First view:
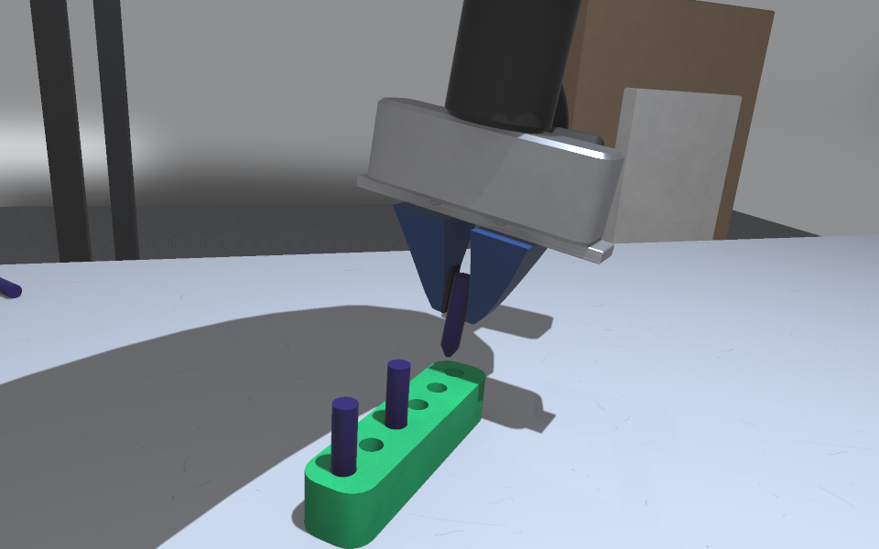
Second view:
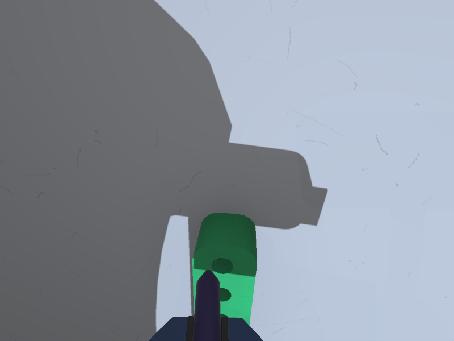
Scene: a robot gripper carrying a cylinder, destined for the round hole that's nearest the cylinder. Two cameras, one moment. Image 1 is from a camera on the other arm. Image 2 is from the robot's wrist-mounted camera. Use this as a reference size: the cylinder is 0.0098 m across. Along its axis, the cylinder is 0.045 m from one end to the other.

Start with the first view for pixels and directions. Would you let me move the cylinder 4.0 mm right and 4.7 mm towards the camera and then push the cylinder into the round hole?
Not yet. Swing the cylinder's back end 6° left, pivoting on its tip. Then make that move, and guide it straight in.
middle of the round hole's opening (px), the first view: (454, 372)
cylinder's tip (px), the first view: (447, 355)
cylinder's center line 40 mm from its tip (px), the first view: (462, 284)
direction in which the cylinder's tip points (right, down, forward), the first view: [-0.18, 0.92, 0.34]
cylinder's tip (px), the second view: (208, 272)
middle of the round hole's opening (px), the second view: (222, 266)
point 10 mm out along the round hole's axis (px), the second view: (220, 283)
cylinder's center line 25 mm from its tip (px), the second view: (207, 328)
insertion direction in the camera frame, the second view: [0.07, -0.46, 0.89]
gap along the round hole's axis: 7.0 mm
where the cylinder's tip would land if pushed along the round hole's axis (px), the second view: (210, 260)
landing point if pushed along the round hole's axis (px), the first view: (446, 367)
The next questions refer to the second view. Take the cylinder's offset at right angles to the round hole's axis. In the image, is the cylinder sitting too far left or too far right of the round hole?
Left
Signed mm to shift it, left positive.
-5.8 mm
